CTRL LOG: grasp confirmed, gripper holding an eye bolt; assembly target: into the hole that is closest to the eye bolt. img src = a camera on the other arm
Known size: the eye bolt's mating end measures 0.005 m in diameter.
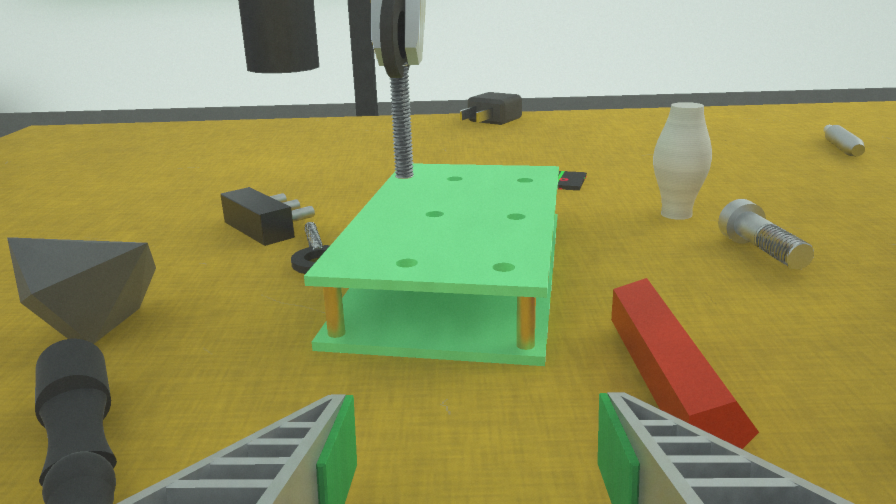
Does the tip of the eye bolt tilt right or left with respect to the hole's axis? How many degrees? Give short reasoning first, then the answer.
Tip at (404, 176)
30 mm back along its center line: (398, 58)
If it were straight, that would be at (398, 58)
The difference has a component of 0.1 px left
At about 4.1 px/mm, that's 0.1 / 4.1 = 0.0 mm
Its top leans asin(0.0 / 30) = 0° that way
Answer: 0 deg
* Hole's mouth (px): (406, 263)
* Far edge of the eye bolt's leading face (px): (404, 174)
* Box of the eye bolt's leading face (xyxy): [395, 174, 413, 179]
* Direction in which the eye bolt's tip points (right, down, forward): [0.03, 0.92, 0.38]
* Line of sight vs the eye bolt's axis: 74 deg
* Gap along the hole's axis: 25.2 mm
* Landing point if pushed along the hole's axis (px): (409, 265)
